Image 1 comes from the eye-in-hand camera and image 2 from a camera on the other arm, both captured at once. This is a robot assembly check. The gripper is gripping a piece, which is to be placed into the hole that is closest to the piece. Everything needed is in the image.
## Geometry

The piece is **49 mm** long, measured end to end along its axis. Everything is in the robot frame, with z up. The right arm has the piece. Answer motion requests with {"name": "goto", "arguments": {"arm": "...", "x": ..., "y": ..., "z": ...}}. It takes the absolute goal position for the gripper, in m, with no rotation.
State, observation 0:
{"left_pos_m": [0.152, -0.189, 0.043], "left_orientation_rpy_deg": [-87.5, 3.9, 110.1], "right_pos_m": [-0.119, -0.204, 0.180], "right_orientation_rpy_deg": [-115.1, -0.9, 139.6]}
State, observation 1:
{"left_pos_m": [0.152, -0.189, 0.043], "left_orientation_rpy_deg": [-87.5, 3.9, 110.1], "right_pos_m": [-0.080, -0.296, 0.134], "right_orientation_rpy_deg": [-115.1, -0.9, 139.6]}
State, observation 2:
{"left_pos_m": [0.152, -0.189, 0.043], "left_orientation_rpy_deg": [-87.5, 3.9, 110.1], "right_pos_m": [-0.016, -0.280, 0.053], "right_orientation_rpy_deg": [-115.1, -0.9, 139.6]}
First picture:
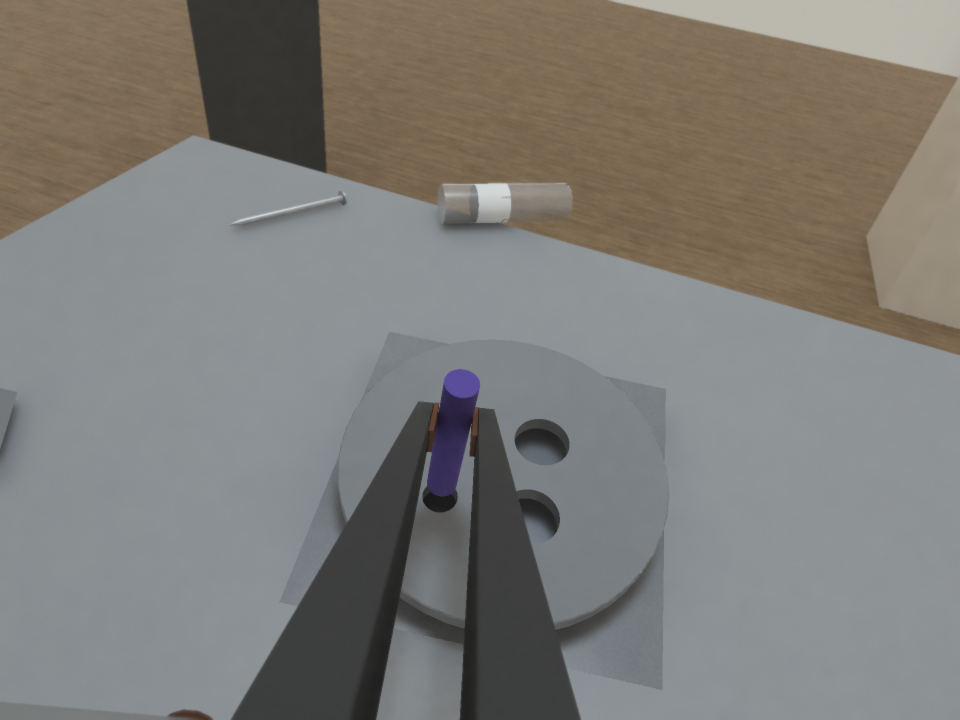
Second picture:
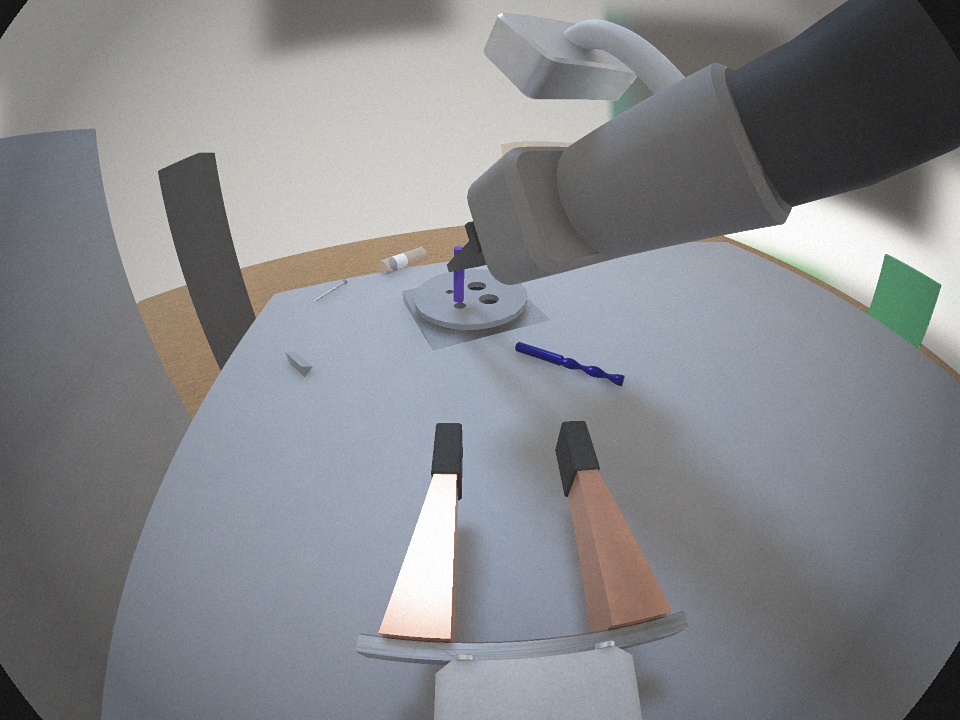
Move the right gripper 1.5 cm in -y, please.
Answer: {"name": "goto", "arguments": {"arm": "right", "x": -0.016, "y": -0.295, "z": 0.053}}
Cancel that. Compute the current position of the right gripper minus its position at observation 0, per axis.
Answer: [0.103, -0.076, -0.127]
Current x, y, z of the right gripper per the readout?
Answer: [-0.016, -0.280, 0.053]
